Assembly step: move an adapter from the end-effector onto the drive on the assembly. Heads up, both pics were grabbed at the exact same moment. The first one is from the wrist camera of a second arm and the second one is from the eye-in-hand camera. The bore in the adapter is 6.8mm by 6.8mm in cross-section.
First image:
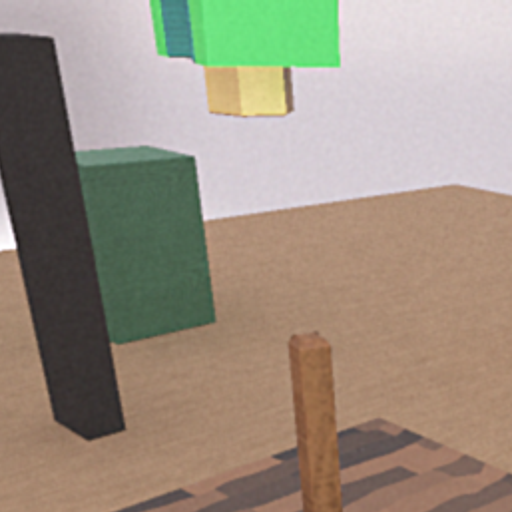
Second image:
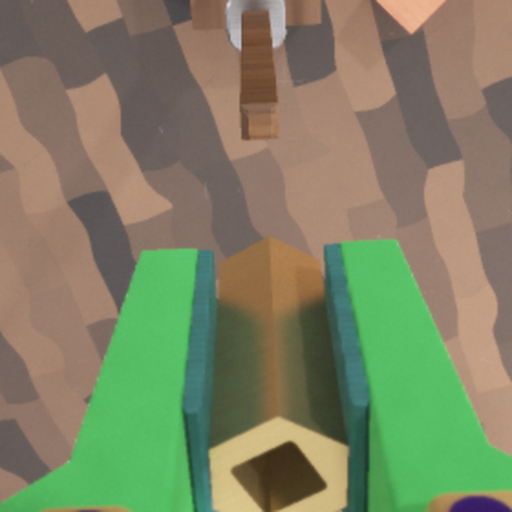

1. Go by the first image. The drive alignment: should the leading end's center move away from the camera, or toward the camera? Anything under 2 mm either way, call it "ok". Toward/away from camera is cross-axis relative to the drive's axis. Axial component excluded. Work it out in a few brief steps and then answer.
The first image: leading end at (252, 112), drive at (308, 336)
The second image: leading end at (270, 284), drive at (259, 124)
Let g be the gap along the axis, d the offset away from the first image's camera, and s the offset to the right in the first image
s ≈ -6.1 mm
In the first image it looks 36.4 mm out along the axis: 0.95 g + 0.31 d + 0.01 s = 36.4
In the second image it looks 0.5 mm across the axis (right is positive): -0.95 d + 0.32 s = 0.5
Solving: g = 39.2 mm, d = -2.6 mm
So: Away
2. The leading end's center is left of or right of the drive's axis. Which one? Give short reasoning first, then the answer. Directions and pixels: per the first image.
Leading end at (252, 112), drive at (308, 336)
Gap along the axis ≈ 39.2 mm
Pushed straight on, it lands at (275, 342)
Its miss has a component of 34.1 px left
Scale that way ≈ 5.55 px/mm
Offset = 34.1 / 5.55 = 6.1 mm
So: Left
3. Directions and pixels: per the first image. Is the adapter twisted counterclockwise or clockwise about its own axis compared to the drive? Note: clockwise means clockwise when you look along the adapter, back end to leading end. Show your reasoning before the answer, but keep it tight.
Across its leading end, its midline runs from (222, 109) to (284, 116)
Matched to the drive, that would run from (239, 108) to (266, 117)
So it's rolled about 29° counterclockwise
So: Counterclockwise
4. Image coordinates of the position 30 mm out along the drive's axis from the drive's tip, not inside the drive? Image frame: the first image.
(295, 168)
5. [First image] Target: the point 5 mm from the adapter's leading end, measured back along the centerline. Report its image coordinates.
(249, 79)
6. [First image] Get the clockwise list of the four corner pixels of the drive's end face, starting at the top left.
(290, 334), (316, 330), (327, 338), (300, 342)
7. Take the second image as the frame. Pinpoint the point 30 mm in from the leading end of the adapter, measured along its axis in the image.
(277, 449)
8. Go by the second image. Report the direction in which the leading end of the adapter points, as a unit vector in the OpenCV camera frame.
[0.00, -0.46, 0.89]
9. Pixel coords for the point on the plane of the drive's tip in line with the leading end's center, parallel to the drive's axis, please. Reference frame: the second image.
(264, 162)
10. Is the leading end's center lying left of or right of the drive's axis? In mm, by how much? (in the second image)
Right, 0.5 mm
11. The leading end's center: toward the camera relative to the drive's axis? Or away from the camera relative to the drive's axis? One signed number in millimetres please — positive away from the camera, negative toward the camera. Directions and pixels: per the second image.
6.7
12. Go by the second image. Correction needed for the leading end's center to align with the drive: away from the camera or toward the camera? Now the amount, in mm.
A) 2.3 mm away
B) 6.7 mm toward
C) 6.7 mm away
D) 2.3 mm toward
B
